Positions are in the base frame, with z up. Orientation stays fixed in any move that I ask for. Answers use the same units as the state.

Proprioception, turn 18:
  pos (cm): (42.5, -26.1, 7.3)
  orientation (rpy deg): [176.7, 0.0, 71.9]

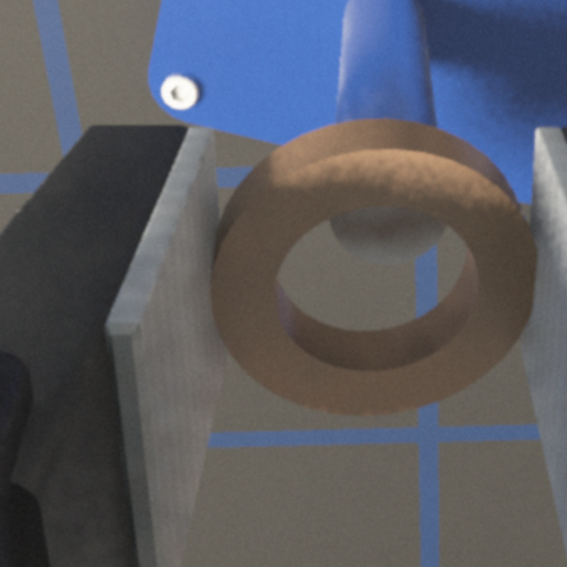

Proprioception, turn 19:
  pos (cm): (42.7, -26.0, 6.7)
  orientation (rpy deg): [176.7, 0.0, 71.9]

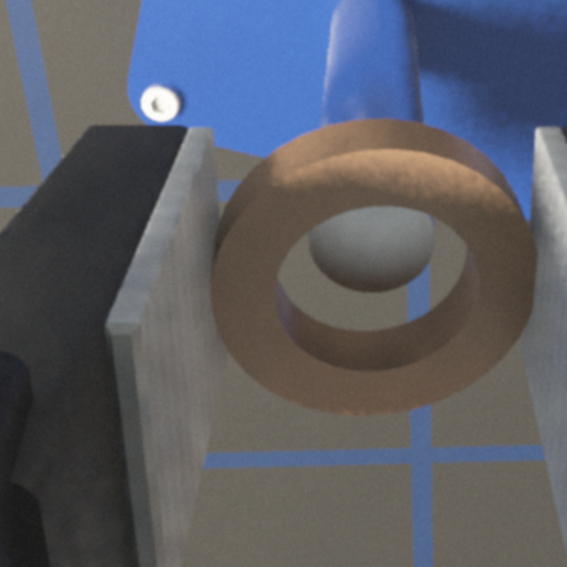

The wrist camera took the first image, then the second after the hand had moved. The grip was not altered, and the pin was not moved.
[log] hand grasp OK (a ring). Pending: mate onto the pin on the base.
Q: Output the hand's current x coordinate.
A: 42.7 cm
